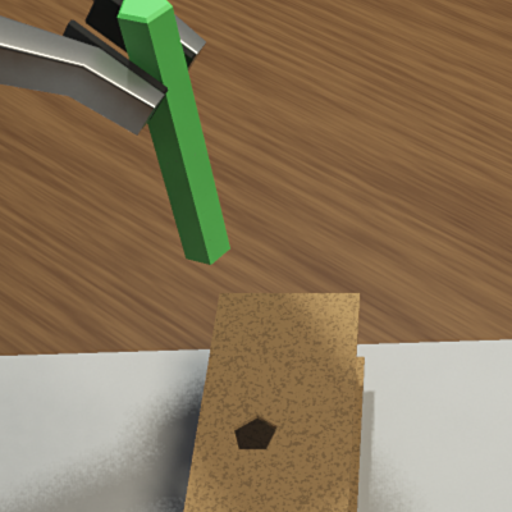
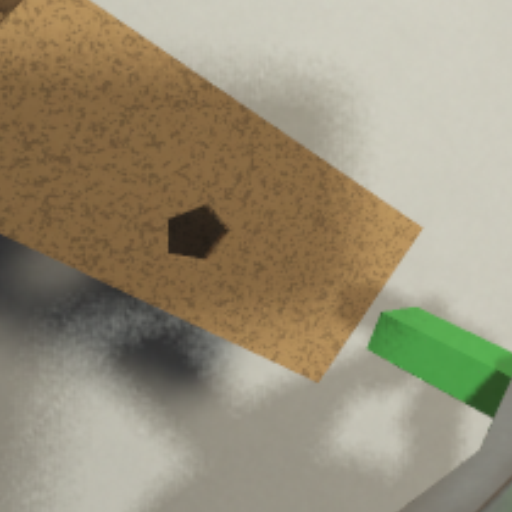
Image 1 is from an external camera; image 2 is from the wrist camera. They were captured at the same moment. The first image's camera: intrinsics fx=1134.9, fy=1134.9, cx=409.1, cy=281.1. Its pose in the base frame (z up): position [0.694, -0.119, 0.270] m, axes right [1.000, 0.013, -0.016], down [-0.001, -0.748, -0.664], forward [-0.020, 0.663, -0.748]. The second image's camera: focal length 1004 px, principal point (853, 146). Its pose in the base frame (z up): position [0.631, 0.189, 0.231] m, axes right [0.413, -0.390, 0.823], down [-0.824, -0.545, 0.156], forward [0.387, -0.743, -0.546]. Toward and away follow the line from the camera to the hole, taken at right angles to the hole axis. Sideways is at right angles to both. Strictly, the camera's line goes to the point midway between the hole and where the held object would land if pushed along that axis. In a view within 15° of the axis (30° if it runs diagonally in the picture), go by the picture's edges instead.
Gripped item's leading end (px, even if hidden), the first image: (207, 250)
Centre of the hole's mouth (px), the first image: (254, 432)
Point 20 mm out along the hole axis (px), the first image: (245, 392)
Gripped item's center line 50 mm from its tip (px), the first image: (164, 86)
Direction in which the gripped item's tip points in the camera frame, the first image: [0.05, 0.67, 0.74]
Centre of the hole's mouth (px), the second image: (196, 234)
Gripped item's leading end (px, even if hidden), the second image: (394, 332)
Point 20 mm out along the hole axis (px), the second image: (240, 253)
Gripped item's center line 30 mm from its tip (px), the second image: (495, 384)
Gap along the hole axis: 0.0789 m
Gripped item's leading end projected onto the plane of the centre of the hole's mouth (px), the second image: (192, 242)
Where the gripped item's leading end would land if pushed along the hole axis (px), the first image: (247, 433)

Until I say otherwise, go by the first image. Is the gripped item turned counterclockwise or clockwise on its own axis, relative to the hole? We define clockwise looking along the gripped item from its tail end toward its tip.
Clockwise

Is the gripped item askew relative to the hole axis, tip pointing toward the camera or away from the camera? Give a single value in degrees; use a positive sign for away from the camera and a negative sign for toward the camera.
-0.9

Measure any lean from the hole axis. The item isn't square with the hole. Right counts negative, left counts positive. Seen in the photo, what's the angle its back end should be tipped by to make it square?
-1.6°

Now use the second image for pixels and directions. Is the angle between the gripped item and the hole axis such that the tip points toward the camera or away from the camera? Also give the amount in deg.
Away, 0.5°
